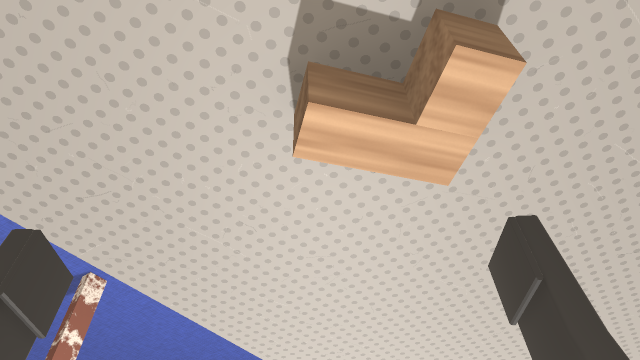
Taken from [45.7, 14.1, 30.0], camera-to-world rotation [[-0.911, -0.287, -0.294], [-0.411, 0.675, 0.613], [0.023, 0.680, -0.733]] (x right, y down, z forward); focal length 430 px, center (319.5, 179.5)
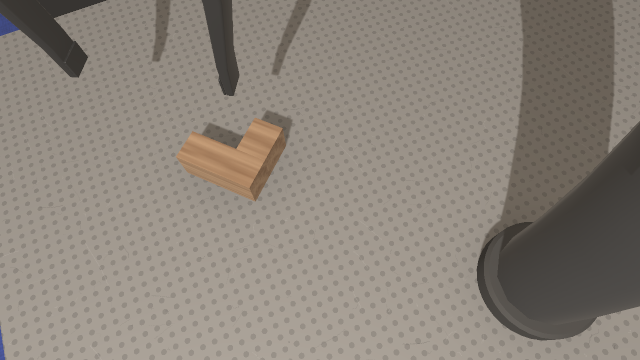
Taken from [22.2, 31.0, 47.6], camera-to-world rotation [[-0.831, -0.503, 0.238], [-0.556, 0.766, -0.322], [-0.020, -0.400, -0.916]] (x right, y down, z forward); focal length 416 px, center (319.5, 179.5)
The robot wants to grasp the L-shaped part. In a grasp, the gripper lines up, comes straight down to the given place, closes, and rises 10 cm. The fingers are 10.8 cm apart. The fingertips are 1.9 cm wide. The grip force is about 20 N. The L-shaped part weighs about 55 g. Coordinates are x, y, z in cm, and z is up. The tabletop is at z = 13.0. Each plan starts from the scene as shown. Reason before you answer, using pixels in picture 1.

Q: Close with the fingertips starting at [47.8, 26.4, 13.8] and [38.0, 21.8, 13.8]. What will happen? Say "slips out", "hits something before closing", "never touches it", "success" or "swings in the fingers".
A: Open fingertips: [154, 103] and [401, 97]
Their height above the table: 0.8 cm
Way in: a finger hits the L-shaped part at [412, 123].
Answer: hits something before closing

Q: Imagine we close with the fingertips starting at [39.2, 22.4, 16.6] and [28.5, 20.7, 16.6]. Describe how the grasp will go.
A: Open fingertips: [377, 137] and [608, 185]
Their height above the table: 3.6 cm
Way in: clear.
Between the pads: nothing. They close 0.4 cm short of it.
Answer: The fingers miss it, and close on air.

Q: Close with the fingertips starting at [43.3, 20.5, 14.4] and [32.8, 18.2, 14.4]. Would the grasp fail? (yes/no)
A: Open fingertips: [299, 31] and [558, 80]
Their height above the table: 1.4 cm
Way in: clear.
The fingers overlap it by 1.8 cm from their tips.
Width at the pads: 2.7 cm
Once gripped, the pads press on it head-on.
Weight: about 55 g
Center of mass: [403, 109], 2.9 cm horizontally from the middle of where it's gripped
The pads can hold that.
Answer: no
